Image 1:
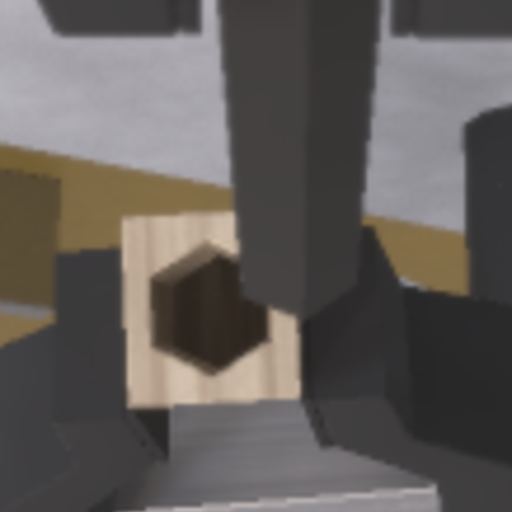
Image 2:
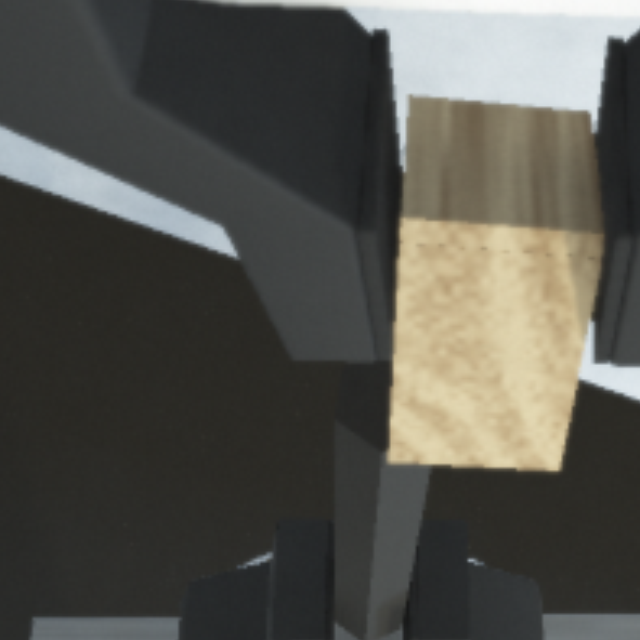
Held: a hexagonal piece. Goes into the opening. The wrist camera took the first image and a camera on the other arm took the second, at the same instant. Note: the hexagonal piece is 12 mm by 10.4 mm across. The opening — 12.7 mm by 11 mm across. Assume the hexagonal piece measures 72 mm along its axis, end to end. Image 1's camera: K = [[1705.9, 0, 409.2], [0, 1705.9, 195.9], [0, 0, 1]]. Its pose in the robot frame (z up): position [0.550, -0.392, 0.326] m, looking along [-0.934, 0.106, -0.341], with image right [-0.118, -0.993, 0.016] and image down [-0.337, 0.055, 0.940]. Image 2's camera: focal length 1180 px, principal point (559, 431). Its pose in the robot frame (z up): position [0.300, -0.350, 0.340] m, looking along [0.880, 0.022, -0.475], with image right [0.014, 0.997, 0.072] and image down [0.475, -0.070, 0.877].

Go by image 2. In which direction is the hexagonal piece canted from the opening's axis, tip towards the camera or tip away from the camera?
Towards
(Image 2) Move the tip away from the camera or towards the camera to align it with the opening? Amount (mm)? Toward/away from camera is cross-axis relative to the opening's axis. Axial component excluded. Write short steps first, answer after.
Tip at (389, 399), opening at (474, 399)
Gap along the axis ≈ 4.5 mm
Pushed straight in, it lands at (391, 367)
Its miss has a component of 24.5 px away from the camera
Scale that way ≈ 7.06 px/mm
Offset = 24.5 / 7.06 = 3.5 mm
So: Towards, 3.5 mm
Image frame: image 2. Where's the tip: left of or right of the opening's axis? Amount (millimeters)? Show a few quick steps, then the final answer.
Tip at (389, 399), opening at (474, 399)
Gap along the axis ≈ 4.5 mm
Pushed straight in, it lands at (391, 367)
Its miss has a component of 85.0 px left
Scale that way ≈ 10.24 px/mm
Offset = 85.0 / 10.24 = 8.3 mm
So: Left, 8.3 mm
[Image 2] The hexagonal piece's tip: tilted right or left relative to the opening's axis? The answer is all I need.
Right
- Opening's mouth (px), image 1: (210, 307)
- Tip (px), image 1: (295, 259)
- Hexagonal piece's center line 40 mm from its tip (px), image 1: (296, 49)
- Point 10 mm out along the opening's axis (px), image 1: (204, 304)
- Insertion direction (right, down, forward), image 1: [-0.06, 0.09, 0.99]
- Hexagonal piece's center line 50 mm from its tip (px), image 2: (374, 560)
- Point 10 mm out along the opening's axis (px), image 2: (465, 467)
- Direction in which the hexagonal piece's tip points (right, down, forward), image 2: [0.17, -0.42, -0.89]
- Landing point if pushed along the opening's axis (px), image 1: (296, 262)
